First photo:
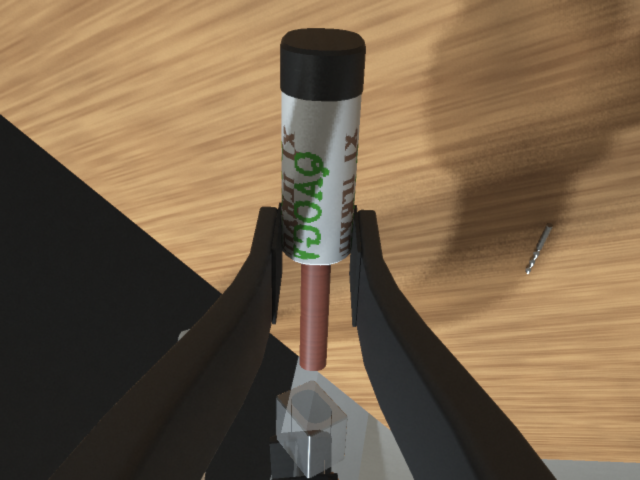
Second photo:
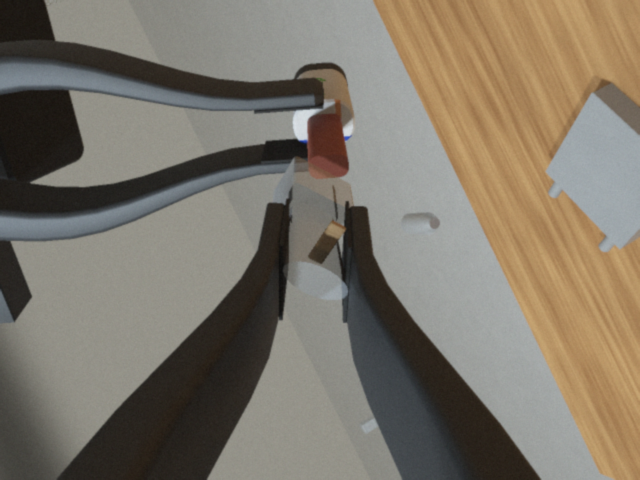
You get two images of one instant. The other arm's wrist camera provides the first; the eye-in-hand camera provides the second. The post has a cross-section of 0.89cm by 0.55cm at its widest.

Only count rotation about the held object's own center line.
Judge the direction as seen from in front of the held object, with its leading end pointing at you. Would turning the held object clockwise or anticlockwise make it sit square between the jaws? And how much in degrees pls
28.2 degrees clockwise

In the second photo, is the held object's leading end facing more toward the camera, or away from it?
away

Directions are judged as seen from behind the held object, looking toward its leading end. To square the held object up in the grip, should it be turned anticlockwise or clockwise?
anticlockwise

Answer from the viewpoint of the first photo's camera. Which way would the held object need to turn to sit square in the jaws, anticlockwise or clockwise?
clockwise
